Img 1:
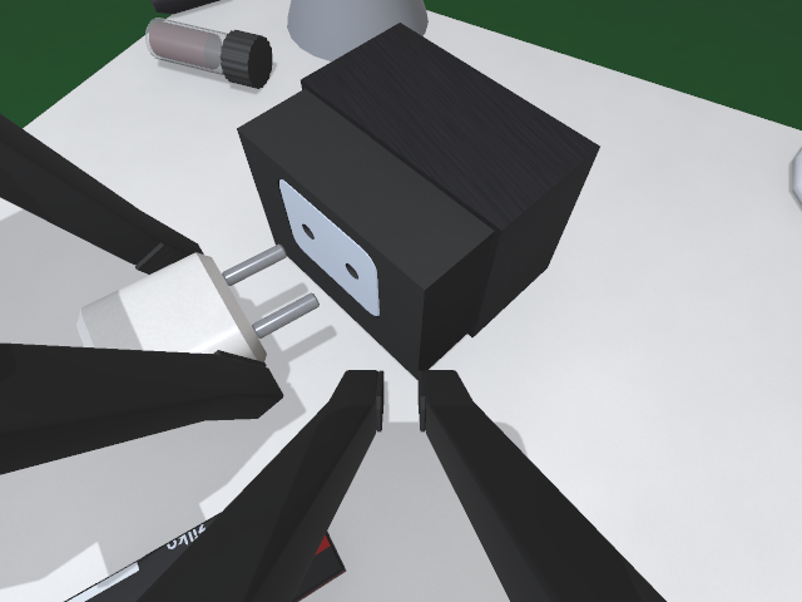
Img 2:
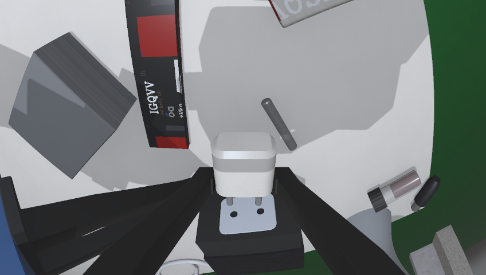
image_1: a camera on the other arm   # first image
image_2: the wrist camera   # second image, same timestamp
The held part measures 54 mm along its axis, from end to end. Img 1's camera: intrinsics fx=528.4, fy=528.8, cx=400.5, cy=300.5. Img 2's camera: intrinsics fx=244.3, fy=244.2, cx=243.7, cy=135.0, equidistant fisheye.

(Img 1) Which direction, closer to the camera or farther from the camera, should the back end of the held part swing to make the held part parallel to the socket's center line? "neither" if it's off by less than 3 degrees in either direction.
Closer
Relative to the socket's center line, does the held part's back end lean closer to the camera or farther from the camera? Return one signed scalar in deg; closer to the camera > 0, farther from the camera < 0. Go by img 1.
-6.8
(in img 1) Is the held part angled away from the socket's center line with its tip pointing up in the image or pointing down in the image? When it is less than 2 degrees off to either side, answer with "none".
Down
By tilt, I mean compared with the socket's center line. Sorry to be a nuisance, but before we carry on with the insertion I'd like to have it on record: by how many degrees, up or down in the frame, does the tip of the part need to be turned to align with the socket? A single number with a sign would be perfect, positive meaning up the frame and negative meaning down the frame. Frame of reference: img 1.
+8.8°
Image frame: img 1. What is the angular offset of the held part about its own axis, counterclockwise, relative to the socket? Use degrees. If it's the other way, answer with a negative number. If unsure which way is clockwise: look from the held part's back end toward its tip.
-0.2
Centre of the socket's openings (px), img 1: [329, 251]
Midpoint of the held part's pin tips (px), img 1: [299, 273]
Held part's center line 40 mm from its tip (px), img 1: [159, 347]
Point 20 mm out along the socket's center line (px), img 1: [272, 293]
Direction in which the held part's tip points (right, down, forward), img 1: [0.84, -0.48, 0.26]
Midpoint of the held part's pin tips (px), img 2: [244, 203]
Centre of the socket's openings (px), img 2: [247, 212]
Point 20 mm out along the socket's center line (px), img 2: [241, 195]
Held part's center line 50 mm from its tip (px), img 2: [244, 146]
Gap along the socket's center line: 11 mm
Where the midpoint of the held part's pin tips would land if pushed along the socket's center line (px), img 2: [247, 212]
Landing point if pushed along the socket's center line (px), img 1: [329, 251]
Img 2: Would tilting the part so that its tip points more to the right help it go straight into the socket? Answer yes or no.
yes
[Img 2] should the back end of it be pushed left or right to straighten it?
left
